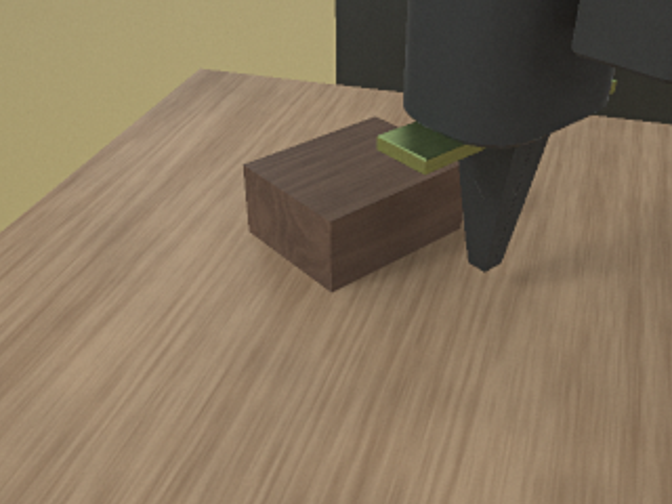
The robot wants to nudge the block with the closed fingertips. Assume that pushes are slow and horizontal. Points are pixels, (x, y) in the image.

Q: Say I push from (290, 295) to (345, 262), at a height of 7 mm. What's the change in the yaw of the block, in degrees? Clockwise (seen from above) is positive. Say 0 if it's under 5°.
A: -8
